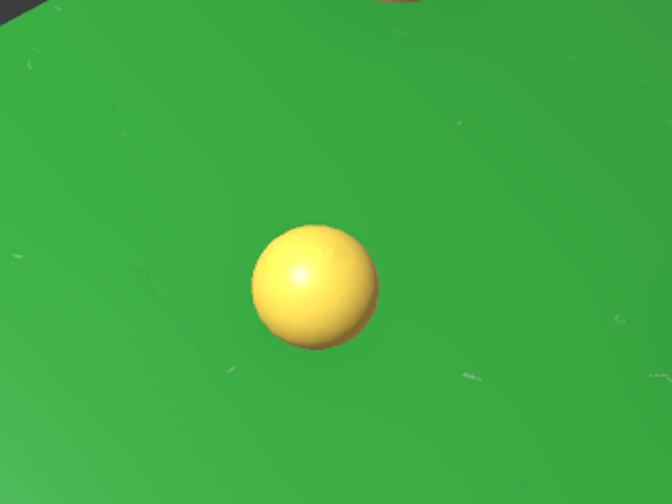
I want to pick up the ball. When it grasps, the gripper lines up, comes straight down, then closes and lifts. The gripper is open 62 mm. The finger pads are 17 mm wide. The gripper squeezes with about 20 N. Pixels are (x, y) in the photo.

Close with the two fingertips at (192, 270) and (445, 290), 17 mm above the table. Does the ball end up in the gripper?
Yes
